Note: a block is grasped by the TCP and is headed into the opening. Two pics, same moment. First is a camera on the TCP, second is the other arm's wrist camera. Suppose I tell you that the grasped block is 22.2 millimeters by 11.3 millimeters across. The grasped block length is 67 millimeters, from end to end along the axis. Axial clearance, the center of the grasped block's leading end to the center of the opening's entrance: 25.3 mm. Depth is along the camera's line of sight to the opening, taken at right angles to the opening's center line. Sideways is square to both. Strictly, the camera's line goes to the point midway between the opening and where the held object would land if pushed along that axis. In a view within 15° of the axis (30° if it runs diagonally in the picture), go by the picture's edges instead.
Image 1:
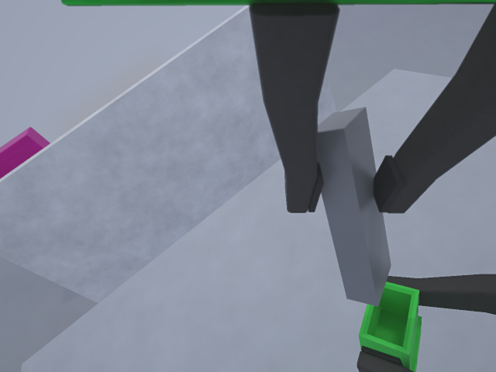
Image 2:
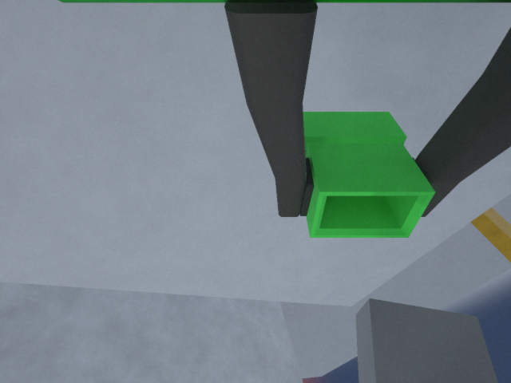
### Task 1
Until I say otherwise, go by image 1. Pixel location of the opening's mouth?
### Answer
x=389, y=312
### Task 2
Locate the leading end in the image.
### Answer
x=369, y=282
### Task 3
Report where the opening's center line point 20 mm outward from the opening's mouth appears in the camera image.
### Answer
x=388, y=285
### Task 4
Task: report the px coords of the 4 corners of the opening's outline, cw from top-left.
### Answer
x=378, y=284, x=411, y=293, x=402, y=345, x=366, y=332
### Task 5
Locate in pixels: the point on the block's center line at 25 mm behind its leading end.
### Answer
x=359, y=229
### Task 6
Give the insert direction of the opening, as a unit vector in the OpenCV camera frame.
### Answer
[0.31, 0.79, 0.53]
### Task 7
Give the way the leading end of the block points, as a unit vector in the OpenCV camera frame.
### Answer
[0.31, 0.89, 0.35]
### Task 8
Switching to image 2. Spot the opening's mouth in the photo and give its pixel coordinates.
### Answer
x=367, y=216
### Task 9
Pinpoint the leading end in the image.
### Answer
x=411, y=314
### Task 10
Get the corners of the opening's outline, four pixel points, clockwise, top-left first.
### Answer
x=327, y=199, x=421, y=199, x=402, y=232, x=319, y=232
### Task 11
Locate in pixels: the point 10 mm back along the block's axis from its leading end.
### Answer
x=419, y=364
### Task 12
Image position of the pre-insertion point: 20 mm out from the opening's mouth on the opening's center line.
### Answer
x=392, y=281
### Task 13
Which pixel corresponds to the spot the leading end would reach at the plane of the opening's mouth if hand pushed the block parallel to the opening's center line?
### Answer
x=376, y=229
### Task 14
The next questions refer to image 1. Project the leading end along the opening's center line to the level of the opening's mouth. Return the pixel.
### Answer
x=373, y=316
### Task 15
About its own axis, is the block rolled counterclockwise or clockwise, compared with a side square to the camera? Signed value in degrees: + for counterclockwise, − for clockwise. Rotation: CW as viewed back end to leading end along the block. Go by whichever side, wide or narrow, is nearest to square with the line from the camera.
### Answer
-22
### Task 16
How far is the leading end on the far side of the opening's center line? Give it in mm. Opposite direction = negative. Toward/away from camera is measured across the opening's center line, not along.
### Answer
-3
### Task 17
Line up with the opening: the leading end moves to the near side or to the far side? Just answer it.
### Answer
far side
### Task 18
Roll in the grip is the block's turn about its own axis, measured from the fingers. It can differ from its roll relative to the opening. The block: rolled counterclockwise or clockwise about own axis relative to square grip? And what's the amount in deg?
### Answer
35 deg clockwise
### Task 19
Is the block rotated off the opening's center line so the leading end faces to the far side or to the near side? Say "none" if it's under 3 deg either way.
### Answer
near side
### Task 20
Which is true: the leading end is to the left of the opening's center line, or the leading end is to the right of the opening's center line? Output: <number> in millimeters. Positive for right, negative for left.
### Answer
-7
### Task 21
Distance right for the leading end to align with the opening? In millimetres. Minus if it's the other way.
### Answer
7
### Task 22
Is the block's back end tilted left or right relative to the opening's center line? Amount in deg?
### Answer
4 deg left
